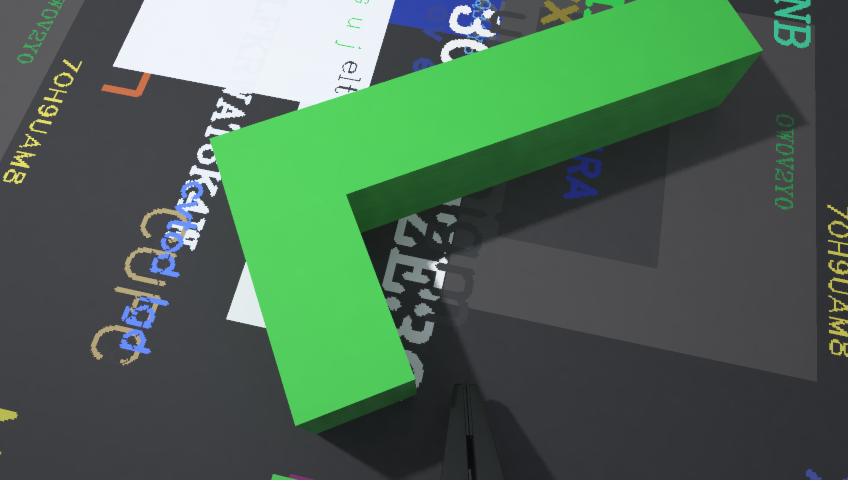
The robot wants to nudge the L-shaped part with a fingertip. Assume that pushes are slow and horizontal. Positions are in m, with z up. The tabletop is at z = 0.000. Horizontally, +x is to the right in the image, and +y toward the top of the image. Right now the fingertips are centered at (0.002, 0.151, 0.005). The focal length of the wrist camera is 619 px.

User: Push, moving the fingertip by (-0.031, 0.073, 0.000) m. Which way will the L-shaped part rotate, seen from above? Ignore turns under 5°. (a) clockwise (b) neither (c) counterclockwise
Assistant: a
